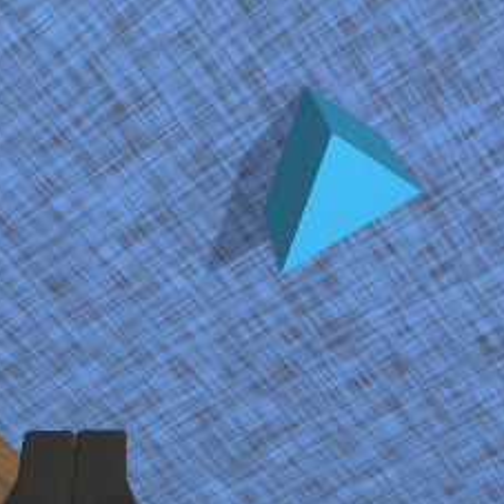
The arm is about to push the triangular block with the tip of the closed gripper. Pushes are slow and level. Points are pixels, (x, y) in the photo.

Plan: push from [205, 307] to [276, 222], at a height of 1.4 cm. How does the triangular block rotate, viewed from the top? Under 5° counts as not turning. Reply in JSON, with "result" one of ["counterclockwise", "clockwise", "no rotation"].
{"result": "no rotation"}
